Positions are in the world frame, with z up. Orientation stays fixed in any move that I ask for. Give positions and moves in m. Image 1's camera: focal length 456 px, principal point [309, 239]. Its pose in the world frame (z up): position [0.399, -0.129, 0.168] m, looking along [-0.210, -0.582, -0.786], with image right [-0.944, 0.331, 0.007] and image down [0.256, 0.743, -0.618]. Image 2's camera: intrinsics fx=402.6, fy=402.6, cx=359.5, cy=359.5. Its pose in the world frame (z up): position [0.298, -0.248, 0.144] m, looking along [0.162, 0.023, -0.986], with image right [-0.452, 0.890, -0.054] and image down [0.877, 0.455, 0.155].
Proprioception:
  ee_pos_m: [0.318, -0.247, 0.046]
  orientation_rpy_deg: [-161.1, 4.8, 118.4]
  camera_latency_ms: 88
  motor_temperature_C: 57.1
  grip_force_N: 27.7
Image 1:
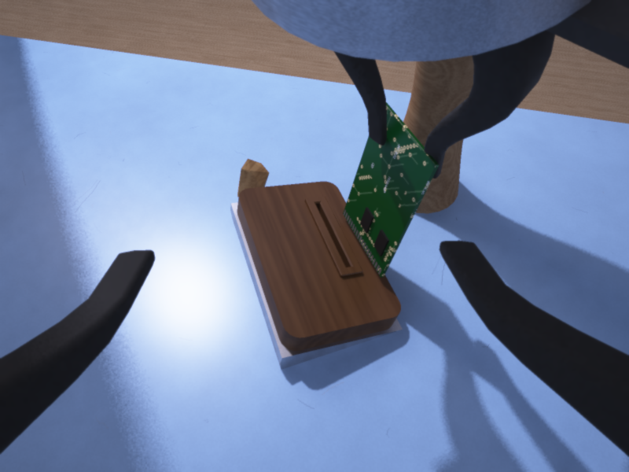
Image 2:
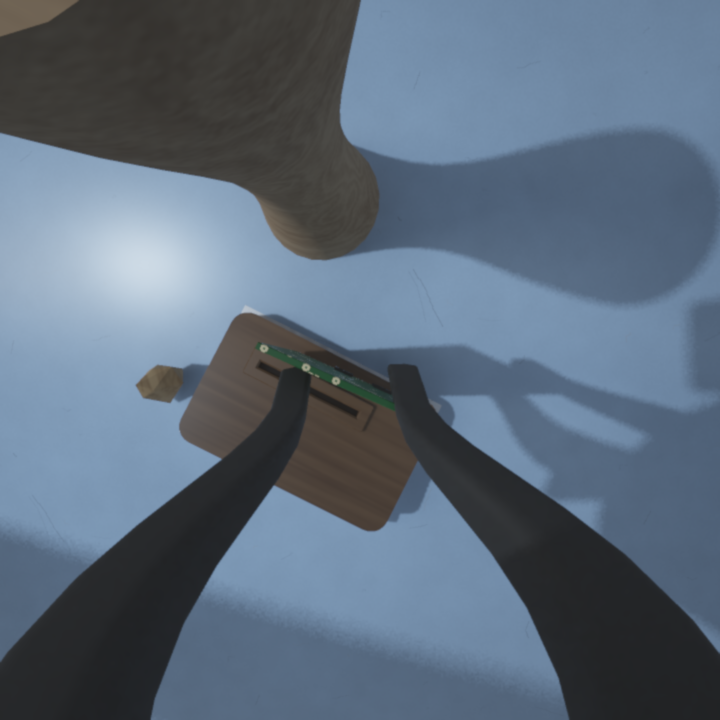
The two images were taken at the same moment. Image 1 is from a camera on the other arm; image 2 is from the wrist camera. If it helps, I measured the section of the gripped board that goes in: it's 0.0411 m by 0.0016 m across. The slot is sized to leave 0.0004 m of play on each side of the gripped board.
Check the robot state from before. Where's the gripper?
[0.318, -0.247, 0.046]
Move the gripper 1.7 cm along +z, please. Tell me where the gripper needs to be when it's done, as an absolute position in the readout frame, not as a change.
[0.318, -0.247, 0.063]
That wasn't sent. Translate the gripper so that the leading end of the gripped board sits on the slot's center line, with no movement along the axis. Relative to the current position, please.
[0.011, -0.010, 0.002]
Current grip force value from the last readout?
27.7 N
